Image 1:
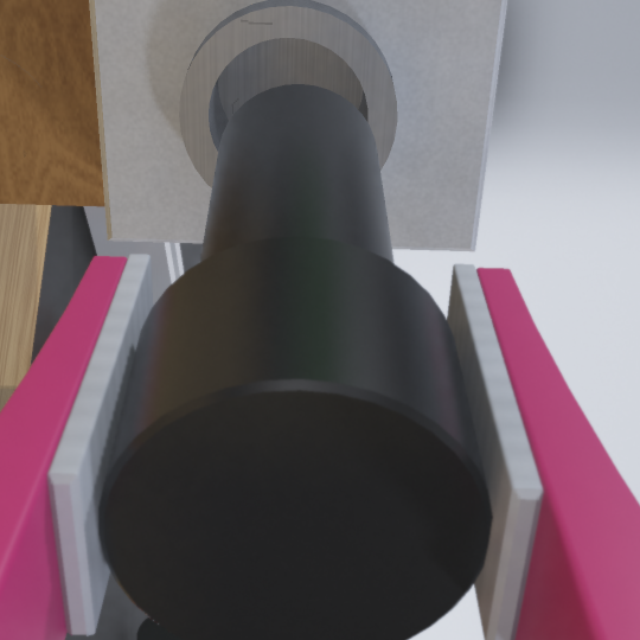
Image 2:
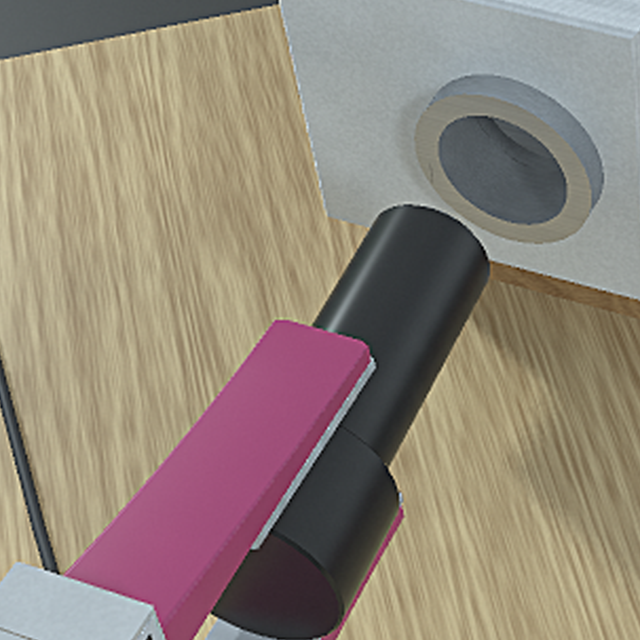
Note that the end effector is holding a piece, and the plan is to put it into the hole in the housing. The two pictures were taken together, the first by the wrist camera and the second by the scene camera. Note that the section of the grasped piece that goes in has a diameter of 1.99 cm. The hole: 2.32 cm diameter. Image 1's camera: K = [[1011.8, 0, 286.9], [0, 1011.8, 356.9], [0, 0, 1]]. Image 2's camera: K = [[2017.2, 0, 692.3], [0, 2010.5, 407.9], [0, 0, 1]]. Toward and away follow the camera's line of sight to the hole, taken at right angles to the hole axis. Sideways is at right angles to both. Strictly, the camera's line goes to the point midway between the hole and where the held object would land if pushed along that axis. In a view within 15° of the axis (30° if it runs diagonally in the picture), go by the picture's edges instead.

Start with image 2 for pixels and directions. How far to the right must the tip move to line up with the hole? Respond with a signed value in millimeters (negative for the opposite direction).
+2.5

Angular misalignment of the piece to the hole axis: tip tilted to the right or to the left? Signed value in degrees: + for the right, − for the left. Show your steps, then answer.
Tip at (434,246)
50 mm back along its center line: (300,483)
If it were straight, that would be at (280,480)
The difference has a component of 18.2 px to the right
At about 7.14 px/mm, that's 18.2 / 7.14 = 2.5 mm
Its tail end leans asin(2.5 / 50) = 3° that way, so its tip points to the left
Final answer: -3

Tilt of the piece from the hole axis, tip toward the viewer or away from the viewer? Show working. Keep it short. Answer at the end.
Tip at (434,246)
50 mm back along its center line: (300,483)
If it were straight, that would be at (280,480)
The difference has a component of 7.9 px toward the viewer
At about 3.51 px/mm, that's 7.9 / 3.51 = 2.3 mm
Its tail end leans asin(2.3 / 50) = 3° that way, so its tip points away from the viewer
Final answer: Away

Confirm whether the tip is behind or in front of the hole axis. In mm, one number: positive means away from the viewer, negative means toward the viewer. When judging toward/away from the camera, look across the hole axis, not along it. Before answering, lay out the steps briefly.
Image 2: tip at (434,246), hole at (502,171)
Image 1: tip at (297,156), hole at (288,119)
Let g be the gap along the axis, d the offset away from image 2's camera, and s the offset to the right in image 2
s ≈ -2.5 mm
In image 2 it looks 15.7 mm out along the axis: 0.77 g + 0.64 d = 15.7
In image 1 it looks 1.6 mm across the axis (right is positive): -0.9 d - 0.43 s = 1.6
Solving: g = 20.9 mm, d = -0.6 mm
Final answer: -0.6
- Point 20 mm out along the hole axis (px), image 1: (284,168)
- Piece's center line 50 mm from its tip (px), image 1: (295,395)
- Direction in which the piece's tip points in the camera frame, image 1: [0.01, -0.57, 0.82]
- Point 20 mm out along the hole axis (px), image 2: (449,252)
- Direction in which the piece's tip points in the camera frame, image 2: [0.30, -0.72, 0.63]
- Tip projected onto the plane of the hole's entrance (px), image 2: (490,160)
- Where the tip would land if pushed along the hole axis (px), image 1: (300,106)

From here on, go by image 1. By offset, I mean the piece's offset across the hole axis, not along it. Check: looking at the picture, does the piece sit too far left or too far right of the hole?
Too far right

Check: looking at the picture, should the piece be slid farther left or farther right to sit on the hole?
Farther left

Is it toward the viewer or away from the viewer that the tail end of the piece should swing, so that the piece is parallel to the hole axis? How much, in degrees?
Toward, 4°

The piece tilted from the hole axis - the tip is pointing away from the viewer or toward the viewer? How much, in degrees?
Toward, 4°

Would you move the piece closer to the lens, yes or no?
No

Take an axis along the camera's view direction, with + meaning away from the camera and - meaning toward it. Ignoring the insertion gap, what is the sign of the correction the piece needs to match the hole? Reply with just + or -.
+
